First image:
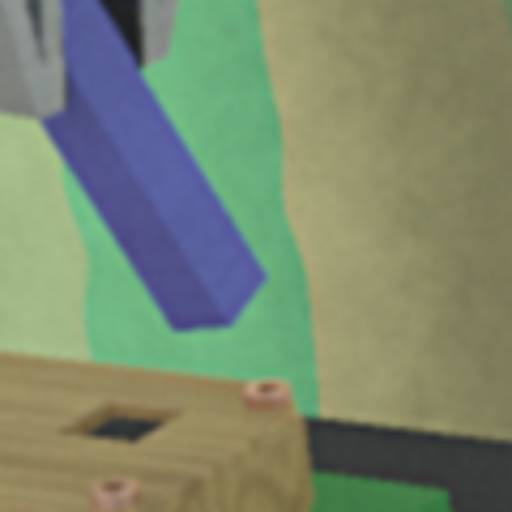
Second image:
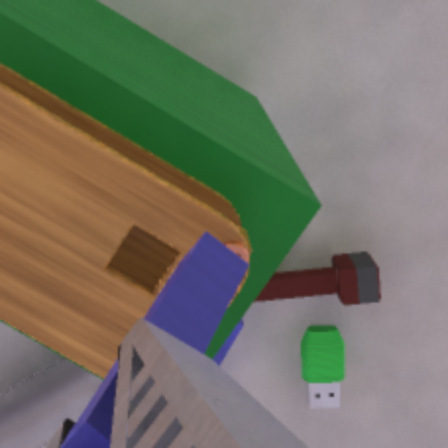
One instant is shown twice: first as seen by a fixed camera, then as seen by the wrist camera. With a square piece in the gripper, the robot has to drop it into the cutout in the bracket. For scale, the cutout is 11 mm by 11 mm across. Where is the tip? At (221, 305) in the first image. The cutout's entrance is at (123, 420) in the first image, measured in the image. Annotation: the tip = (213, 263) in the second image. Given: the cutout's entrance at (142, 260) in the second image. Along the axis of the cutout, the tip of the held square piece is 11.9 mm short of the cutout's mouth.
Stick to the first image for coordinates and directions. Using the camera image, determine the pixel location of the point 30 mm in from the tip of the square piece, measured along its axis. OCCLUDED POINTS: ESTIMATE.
(101, 114)

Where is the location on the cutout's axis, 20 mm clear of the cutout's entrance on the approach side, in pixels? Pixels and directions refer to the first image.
(102, 267)

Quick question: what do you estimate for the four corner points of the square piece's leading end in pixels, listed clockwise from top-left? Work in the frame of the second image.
(206, 230), (249, 264), (220, 295), (179, 262)

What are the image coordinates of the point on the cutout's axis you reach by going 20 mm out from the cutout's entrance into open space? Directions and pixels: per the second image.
(139, 306)

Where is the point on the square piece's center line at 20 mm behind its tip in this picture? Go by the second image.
(175, 329)

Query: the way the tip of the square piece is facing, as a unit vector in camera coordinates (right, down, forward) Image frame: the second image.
[0.42, -0.39, 0.82]

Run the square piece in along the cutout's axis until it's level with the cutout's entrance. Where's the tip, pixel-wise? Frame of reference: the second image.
(209, 239)

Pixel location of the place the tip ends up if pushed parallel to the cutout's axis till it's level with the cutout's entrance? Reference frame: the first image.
(232, 395)

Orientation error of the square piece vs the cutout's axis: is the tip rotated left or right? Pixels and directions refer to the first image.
right

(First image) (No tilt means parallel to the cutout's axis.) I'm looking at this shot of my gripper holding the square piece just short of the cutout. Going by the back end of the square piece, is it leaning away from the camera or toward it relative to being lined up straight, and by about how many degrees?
Toward the camera, 9.3°

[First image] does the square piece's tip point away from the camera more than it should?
yes

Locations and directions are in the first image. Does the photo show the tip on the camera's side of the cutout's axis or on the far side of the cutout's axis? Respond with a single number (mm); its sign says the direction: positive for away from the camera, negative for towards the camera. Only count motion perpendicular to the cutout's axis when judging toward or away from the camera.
+3.4

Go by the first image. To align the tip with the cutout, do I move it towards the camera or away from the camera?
towards

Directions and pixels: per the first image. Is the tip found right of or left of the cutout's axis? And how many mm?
right, 13.7 mm

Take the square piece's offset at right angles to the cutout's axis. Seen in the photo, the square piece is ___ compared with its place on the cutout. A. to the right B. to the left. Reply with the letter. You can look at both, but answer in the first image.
A
